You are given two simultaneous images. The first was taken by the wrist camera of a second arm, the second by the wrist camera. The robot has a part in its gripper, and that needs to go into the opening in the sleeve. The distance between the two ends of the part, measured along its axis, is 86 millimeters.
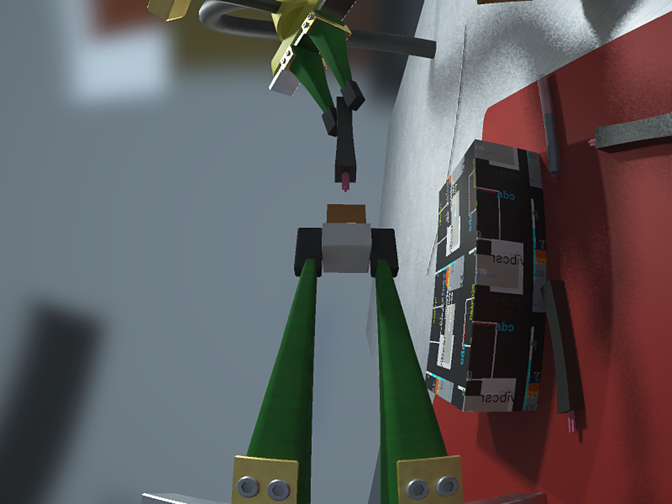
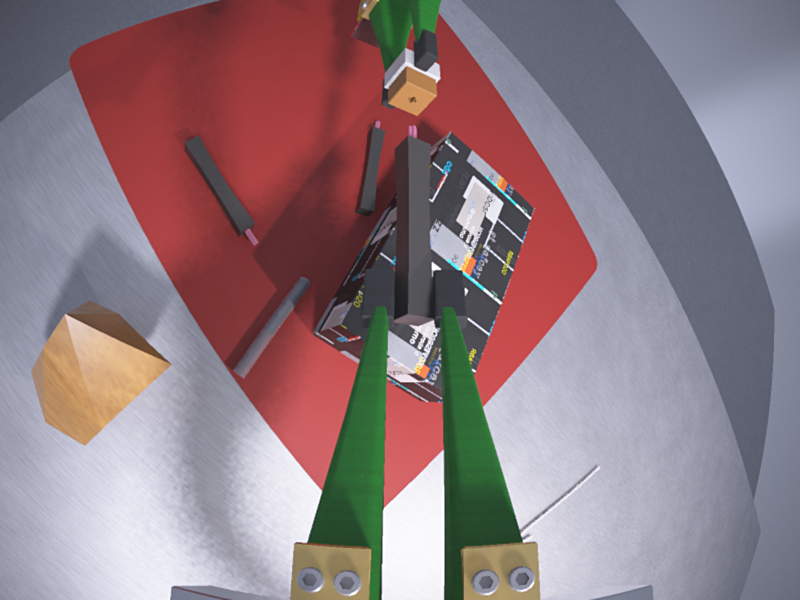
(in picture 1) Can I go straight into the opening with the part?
Yes. It's lined up and straight, so slide it straight in.
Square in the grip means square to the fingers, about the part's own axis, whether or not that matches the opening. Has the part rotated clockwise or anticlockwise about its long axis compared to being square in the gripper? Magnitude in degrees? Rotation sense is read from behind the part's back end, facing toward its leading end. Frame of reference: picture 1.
Can't tell exactly from this view: somewhere between 53° clockwise and 21° clockwise. A closer look or another angle would help.
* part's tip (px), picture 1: (345, 189)
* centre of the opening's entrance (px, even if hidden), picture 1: (345, 216)
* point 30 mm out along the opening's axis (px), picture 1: (345, 173)
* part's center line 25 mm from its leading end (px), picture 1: (345, 157)
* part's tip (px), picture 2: (412, 127)
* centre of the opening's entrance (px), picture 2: (412, 99)
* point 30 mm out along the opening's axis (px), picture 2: (412, 148)
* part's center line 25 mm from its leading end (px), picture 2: (412, 173)
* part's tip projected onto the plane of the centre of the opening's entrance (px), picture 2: (412, 100)
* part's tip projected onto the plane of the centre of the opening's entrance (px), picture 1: (346, 216)
